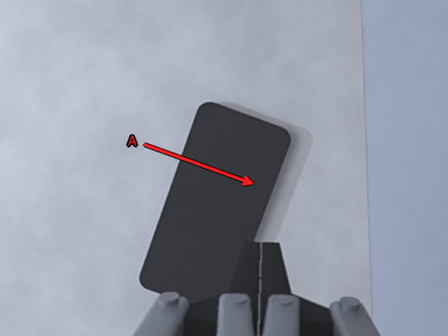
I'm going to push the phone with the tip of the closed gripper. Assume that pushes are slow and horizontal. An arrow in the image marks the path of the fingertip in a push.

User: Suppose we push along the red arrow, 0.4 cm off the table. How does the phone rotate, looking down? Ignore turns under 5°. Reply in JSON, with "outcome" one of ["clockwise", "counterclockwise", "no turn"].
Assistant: {"outcome": "clockwise"}
